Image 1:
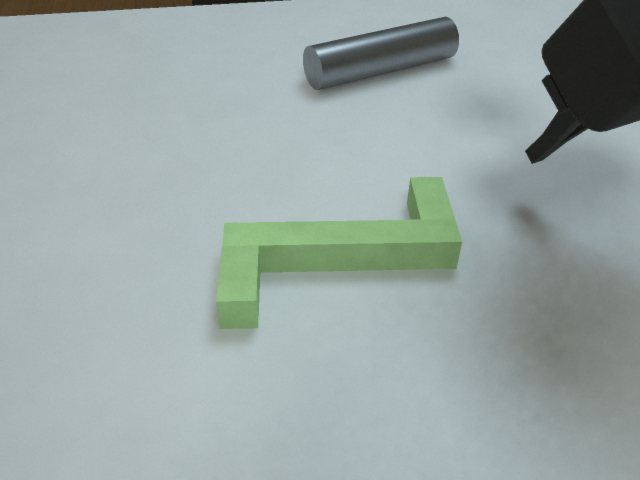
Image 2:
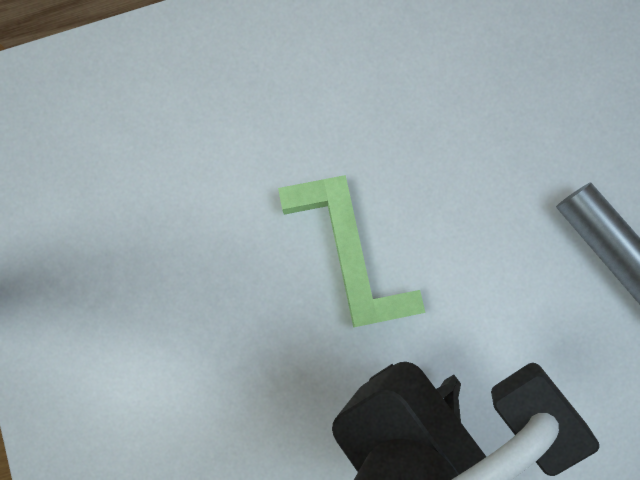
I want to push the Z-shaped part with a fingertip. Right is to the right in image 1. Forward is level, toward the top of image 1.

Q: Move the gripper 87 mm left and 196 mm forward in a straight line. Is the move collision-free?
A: No
